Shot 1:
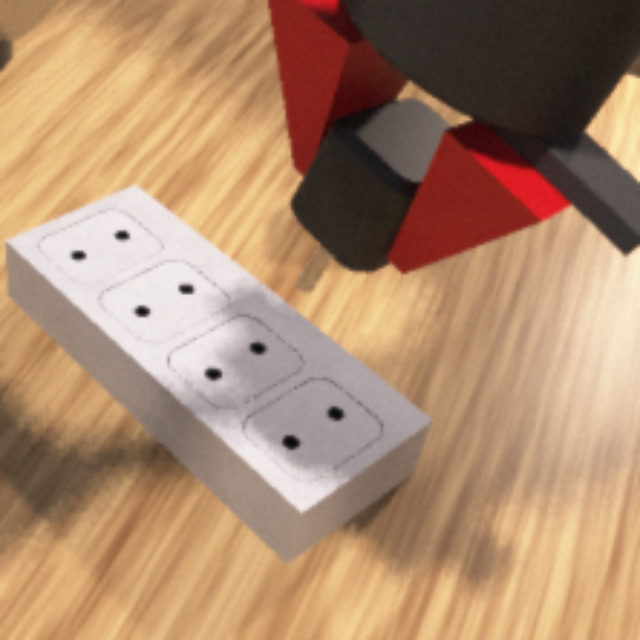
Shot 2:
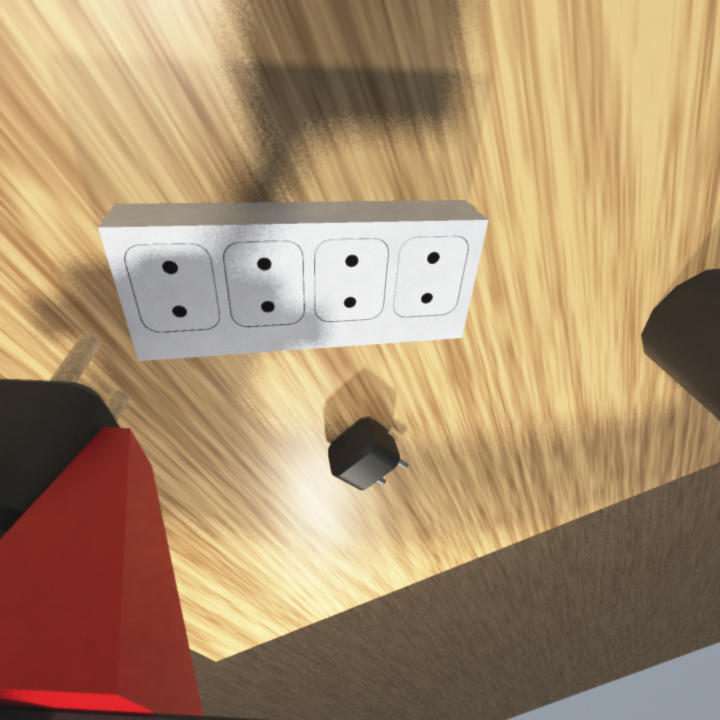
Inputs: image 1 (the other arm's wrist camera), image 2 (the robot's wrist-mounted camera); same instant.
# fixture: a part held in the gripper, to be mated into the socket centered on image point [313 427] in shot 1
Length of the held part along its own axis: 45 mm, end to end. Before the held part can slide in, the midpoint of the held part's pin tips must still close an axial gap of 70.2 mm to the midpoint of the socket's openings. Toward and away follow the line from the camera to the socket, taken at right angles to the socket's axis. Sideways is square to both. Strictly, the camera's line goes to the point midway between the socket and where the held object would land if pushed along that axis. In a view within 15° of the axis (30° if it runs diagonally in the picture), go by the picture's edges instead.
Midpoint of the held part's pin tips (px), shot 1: x=327, y=275
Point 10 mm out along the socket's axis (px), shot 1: x=319, y=404
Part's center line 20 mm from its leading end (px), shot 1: x=364, y=218
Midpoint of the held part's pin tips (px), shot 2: x=107, y=368
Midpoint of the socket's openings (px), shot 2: x=175, y=290
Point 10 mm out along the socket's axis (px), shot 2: x=171, y=303
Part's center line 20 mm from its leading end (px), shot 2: x=65, y=438
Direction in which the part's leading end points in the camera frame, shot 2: [0.04, -0.71, 0.70]
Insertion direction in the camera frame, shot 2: [-0.20, -0.60, 0.78]
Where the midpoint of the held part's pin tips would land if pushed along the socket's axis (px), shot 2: x=153, y=249
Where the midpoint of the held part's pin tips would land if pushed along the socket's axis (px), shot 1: x=284, y=462
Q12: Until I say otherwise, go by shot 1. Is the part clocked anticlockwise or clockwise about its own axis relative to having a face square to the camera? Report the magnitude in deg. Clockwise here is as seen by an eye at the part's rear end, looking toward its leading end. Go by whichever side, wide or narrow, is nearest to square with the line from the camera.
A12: 20° clockwise
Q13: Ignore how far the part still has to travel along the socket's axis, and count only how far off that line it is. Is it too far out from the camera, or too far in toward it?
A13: Too far in toward the camera, 16.1 mm.
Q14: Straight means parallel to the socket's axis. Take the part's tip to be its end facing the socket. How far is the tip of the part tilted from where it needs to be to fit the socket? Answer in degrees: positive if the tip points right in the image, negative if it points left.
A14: -16°
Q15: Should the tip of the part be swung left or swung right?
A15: It should be swung right.
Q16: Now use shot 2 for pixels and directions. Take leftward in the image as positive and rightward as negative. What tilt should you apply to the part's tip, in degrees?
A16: 8°
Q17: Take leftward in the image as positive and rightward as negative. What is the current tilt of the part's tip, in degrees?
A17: -8°
